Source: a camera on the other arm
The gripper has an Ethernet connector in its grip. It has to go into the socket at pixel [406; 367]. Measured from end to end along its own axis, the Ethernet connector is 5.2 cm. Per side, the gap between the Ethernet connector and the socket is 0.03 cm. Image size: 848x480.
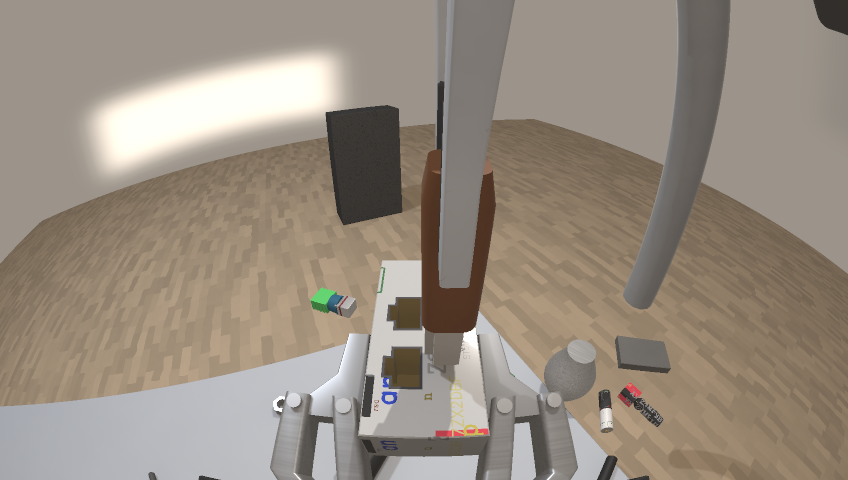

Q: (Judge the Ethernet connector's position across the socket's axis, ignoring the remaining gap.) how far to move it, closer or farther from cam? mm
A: closer, 4.8 mm

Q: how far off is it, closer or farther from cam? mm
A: farther, 4.8 mm

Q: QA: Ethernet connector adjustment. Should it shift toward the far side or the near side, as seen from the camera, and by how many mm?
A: Near side, 4.8 mm

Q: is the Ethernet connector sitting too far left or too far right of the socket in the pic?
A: too far right

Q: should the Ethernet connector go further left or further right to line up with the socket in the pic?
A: further left

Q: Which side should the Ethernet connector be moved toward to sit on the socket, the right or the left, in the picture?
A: left
